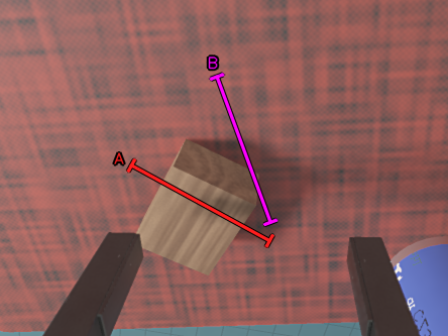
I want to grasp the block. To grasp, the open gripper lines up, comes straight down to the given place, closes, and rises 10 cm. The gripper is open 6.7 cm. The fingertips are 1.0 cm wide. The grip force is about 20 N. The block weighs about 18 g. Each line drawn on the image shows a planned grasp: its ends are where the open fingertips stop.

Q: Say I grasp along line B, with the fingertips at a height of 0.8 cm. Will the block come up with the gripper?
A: No
